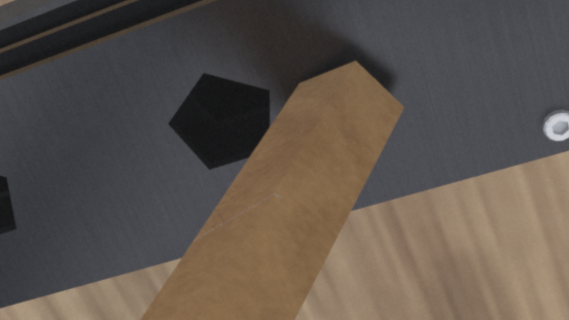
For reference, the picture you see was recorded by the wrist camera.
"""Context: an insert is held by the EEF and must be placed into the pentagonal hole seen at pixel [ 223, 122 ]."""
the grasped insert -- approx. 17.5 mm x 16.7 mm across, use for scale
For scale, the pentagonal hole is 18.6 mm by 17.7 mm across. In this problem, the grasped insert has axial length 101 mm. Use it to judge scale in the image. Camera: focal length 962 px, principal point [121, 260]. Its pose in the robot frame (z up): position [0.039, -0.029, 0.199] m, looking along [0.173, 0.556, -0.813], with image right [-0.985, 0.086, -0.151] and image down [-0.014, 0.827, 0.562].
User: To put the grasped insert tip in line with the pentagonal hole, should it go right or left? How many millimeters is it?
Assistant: Left, 21 mm
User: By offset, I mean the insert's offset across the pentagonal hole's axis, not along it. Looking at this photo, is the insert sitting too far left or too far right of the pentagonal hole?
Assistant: It's sitting too far right.
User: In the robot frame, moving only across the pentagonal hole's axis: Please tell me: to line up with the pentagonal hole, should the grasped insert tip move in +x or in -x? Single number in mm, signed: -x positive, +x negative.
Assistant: -21
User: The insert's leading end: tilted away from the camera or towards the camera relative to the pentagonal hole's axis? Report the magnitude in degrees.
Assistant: Towards, 7.1°
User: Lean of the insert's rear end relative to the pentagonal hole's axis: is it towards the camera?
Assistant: No
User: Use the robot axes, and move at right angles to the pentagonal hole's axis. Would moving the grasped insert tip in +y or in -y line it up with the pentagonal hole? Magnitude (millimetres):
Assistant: +y, 4 mm
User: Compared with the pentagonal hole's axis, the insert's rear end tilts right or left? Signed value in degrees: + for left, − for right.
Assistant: 18.9
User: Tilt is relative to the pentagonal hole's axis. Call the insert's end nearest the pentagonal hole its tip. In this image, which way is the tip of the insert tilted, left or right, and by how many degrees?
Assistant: Right, 18.9 degrees
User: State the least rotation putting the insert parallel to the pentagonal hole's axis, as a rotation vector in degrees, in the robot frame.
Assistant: [7, -19, 0]
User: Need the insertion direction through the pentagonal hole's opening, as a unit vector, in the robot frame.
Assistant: [0.00, 0.00, -1.00]
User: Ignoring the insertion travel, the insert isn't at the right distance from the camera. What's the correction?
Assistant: Move it farther from the camera.
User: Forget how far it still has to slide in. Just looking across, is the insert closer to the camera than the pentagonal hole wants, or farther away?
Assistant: closer
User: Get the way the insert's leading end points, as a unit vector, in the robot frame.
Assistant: [-0.33, -0.11, -0.94]
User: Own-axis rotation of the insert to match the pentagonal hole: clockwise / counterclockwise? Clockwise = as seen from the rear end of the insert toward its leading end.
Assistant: Counterclockwise
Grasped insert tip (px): [348, 109]
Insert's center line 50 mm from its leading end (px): [234, 305]
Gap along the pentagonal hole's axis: 3 mm
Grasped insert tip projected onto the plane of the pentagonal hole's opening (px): [347, 102]
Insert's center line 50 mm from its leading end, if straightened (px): [365, 286]
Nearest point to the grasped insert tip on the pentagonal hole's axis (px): [222, 130]
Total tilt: 20.2°
